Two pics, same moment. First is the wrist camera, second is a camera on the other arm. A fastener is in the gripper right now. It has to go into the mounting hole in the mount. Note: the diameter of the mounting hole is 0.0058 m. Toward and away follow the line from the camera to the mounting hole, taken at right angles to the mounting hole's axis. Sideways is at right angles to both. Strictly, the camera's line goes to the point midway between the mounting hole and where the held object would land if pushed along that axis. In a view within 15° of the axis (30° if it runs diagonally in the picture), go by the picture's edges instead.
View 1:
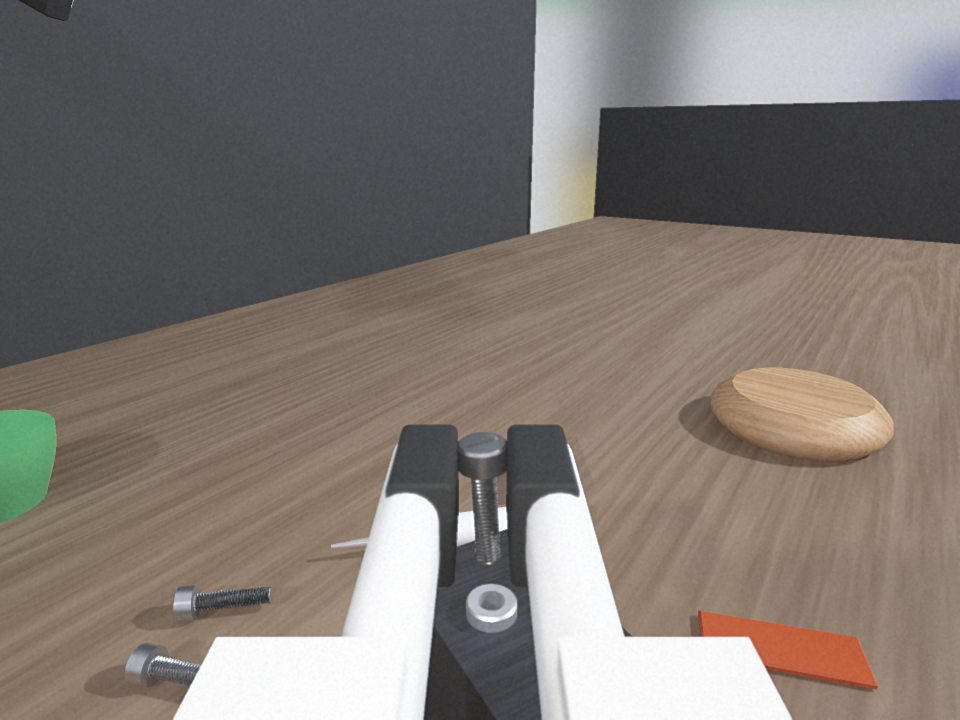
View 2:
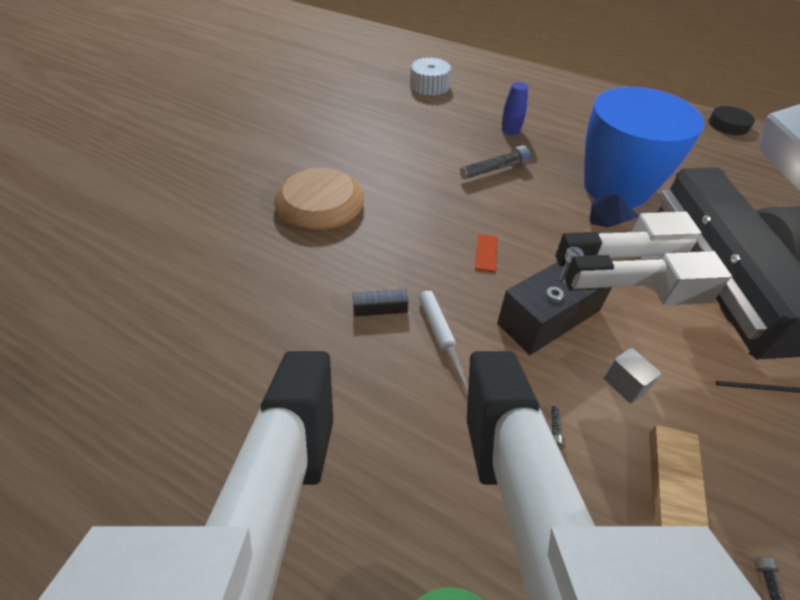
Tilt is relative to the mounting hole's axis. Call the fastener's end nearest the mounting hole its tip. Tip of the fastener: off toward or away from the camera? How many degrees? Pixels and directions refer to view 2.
Away, 2°
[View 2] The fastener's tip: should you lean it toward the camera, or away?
toward
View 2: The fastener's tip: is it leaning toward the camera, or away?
away
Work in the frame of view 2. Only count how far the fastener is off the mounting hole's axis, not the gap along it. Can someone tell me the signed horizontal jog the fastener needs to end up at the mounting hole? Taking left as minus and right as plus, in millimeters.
-1.7 mm
